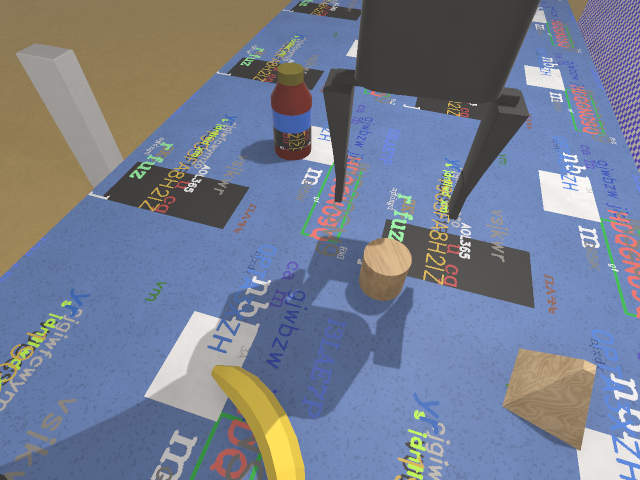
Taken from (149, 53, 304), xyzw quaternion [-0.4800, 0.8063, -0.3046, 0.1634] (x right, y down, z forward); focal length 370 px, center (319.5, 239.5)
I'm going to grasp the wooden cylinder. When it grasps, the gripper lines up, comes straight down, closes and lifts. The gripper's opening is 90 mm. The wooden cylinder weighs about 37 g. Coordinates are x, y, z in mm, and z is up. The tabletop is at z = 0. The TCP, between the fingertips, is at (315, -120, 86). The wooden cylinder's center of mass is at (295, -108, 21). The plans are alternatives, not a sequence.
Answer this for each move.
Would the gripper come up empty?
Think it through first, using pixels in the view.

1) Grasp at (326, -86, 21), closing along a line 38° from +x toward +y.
Open fingertips: (305, 241) and (391, 270)
Their height above the table: 21 mm
Way in: a finger hits the wooden cylinder at (394, 265).
Answer: Yes

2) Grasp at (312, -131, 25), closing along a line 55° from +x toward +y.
Open fingertips: (348, 241) and (439, 250)
Their height above the table: 25 mm
Way in: clear.
The fingers overlap it by 17 mm from their tips.
They only catch its edge, so the first finger pushes it aside.
Answer: Yes

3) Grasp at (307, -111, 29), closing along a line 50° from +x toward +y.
Open fingertips: (334, 246) and (428, 262)
Their height above the table: 29 mm
Way in: clear.
The fingers overlap it by 13 mm from their tips.
Width at the pads: 42 mm
Once gripped, the pads press on it about 10° from head-on.
Weight: about 37 g
Center of mass: (383, 269), 11 mm horizontally from the middle of where it's gripped
The pads can hold that.
Answer: No

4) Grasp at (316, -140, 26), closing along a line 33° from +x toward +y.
Open fingertips: (358, 223) and (443, 257)
Their height above the table: 26 mm
Way in: clear.
Between the pads: nothing. They close 8 mm to the side of it.
Answer: Yes
